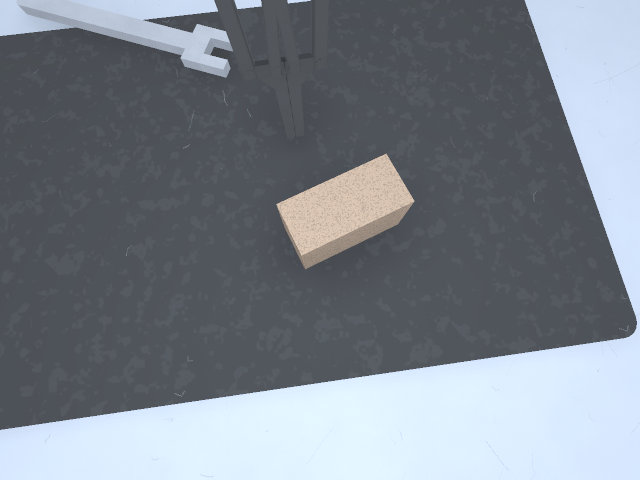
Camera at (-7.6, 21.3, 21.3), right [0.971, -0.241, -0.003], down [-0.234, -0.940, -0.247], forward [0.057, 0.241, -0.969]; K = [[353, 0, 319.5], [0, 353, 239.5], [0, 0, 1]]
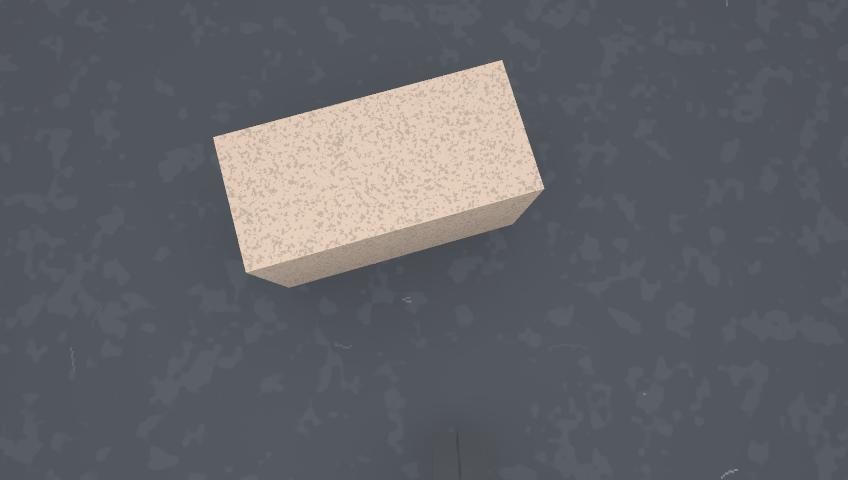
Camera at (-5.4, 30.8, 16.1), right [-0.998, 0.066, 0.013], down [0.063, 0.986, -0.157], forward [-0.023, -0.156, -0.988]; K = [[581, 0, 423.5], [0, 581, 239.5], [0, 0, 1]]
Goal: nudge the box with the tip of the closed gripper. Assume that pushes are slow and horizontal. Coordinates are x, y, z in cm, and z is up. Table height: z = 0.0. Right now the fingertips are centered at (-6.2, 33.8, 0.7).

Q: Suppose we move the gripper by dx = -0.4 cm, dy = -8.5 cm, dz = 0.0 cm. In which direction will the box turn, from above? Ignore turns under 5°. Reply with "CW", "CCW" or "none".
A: CCW

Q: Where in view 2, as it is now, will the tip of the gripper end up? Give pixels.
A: (446, 131)

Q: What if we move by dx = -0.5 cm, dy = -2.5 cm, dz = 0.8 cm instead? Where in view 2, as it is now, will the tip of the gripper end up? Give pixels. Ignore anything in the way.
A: (472, 350)
